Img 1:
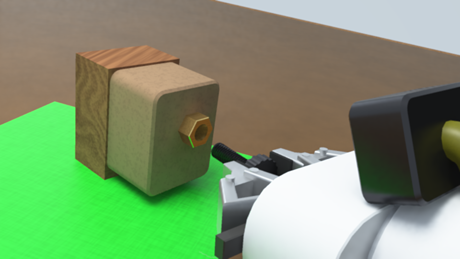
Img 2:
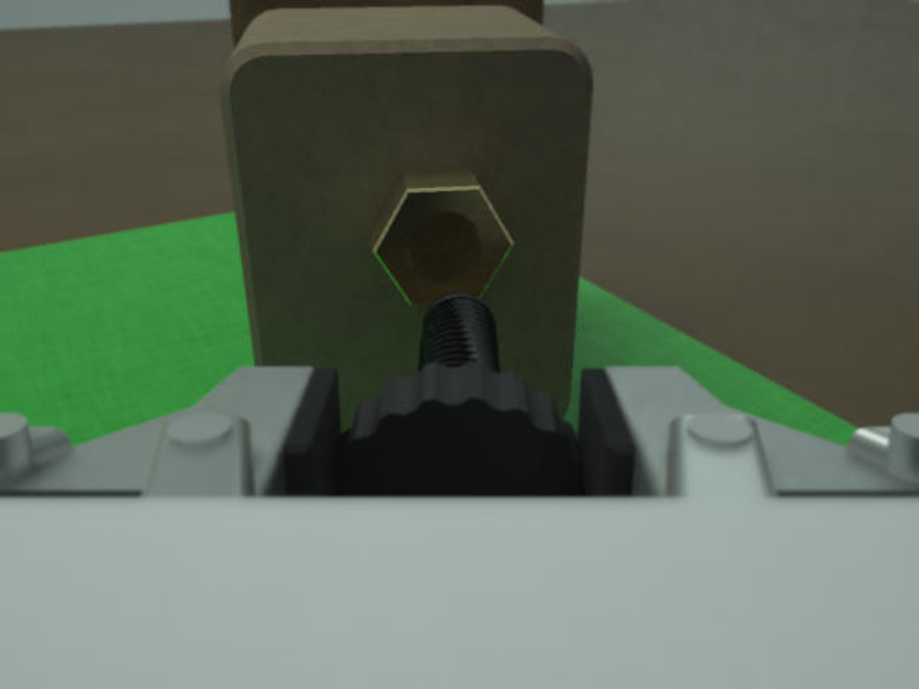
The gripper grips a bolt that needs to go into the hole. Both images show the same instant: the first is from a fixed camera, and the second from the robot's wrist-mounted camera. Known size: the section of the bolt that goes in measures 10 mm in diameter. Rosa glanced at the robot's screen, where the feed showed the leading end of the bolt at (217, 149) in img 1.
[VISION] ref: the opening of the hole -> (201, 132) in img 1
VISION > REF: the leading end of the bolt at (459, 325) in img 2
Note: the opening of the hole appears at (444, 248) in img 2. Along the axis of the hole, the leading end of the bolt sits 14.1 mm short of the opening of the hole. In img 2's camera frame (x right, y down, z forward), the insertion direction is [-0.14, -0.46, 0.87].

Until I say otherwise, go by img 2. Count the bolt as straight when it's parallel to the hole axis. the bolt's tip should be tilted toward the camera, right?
yes

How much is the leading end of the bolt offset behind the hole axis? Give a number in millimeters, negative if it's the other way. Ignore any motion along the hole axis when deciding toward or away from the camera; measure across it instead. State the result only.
5.3

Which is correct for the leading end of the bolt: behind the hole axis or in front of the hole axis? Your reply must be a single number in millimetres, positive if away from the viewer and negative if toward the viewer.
5.3
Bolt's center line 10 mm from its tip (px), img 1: (227, 156)
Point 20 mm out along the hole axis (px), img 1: (225, 145)
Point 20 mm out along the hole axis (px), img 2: (464, 307)
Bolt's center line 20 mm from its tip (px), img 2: (458, 403)
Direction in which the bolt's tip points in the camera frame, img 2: [0.00, -0.46, 0.89]
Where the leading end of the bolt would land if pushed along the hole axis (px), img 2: (445, 283)
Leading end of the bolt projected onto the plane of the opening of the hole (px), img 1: (200, 140)
